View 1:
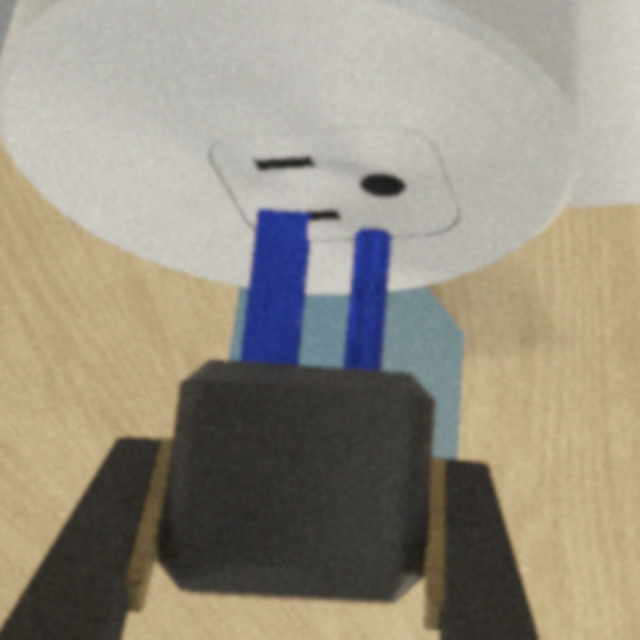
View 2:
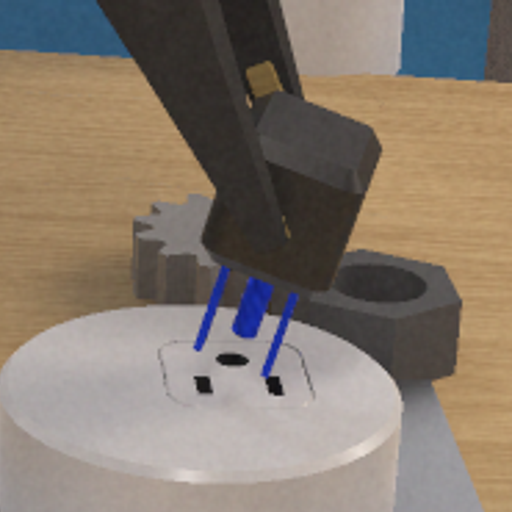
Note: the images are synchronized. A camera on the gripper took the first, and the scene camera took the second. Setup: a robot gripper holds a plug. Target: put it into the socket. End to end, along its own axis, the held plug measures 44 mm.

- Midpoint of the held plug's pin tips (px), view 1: (326, 227)
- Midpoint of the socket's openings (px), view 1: (337, 188)
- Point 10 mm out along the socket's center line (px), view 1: (329, 257)
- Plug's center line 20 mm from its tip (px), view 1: (311, 388)
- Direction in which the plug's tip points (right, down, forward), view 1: [0.05, -0.93, 0.36]
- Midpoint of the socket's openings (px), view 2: (235, 373)
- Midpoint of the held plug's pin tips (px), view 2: (237, 346)
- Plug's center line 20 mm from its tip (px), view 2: (272, 249)
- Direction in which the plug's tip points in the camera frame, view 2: [-0.36, 0.80, 0.48]
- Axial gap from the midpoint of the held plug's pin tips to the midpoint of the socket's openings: 0.0057 m
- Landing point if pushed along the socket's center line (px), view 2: (236, 375)
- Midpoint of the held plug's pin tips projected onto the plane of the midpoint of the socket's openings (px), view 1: (331, 188)

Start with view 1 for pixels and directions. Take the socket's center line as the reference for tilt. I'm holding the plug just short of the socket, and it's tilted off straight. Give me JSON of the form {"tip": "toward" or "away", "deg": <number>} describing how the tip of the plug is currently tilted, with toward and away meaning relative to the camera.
{"tip": "toward", "deg": 15}

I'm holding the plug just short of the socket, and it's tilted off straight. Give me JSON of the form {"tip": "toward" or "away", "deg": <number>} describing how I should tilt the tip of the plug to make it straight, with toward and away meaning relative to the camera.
{"tip": "away", "deg": 15}

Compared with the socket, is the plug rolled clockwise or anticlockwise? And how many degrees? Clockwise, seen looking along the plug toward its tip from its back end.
16 degrees clockwise

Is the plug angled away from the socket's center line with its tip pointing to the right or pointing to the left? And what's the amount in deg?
1 degree left
